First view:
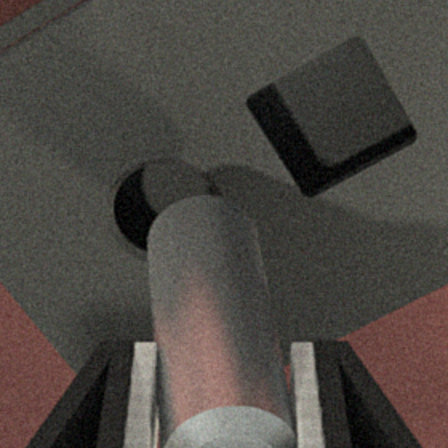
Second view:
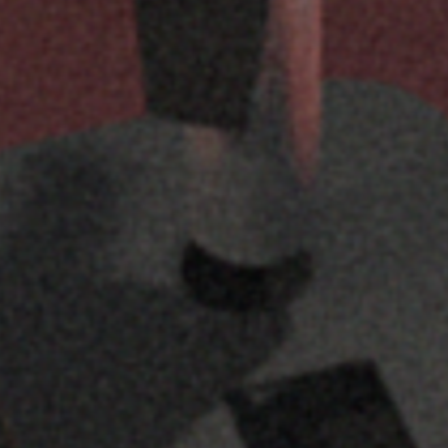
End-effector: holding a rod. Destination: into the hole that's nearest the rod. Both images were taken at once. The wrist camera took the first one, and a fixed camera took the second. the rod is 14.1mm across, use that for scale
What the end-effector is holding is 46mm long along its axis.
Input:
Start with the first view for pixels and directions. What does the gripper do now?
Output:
Swing the rod's rear end 3° left and 2° to the near side, pivoting on its tip. Move the rod 4.8 mm left and 2.0 mm to the far side. Then push it straight in.
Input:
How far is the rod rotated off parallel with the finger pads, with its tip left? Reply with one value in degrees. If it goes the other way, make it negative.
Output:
5
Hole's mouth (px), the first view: [165, 212]
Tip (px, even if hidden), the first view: [201, 235]
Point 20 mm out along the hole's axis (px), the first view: [163, 288]
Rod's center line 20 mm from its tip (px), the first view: [213, 324]
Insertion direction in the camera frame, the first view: [-0.03, -0.52, 0.85]
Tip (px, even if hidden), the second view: [254, 228]
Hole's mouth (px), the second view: [243, 262]
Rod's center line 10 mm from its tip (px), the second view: [252, 162]
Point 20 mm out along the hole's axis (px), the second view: [248, 127]
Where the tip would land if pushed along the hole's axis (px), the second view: [252, 296]
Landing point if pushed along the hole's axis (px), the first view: [200, 199]
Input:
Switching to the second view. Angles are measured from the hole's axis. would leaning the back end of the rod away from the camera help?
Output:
yes
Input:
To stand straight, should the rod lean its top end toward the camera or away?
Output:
away
